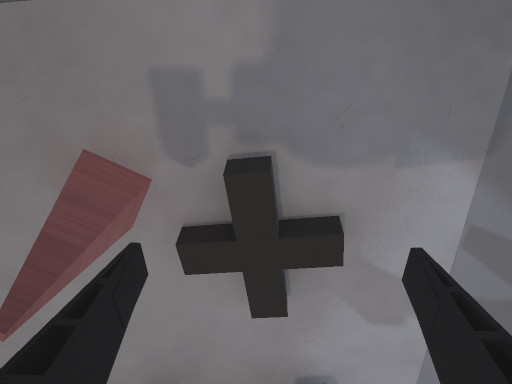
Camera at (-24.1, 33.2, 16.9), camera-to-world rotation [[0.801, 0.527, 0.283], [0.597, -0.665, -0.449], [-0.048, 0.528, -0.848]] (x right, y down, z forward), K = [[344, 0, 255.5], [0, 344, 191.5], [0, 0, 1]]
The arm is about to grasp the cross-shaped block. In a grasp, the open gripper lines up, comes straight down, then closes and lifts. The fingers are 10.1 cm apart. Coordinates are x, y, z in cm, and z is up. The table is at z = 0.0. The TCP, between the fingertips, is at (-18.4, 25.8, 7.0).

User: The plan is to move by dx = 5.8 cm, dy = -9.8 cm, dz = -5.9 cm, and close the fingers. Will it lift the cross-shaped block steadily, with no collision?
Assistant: No.

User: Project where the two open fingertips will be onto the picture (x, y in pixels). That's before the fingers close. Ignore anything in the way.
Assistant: (182, 319) and (324, 323)

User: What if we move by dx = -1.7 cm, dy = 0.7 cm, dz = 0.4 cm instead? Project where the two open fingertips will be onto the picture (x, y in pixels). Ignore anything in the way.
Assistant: (108, 232) and (391, 237)

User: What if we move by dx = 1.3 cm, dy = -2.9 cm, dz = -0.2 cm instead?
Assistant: (142, 307) and (371, 313)

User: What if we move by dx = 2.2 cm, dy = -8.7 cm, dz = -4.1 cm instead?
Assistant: (134, 310) and (296, 315)
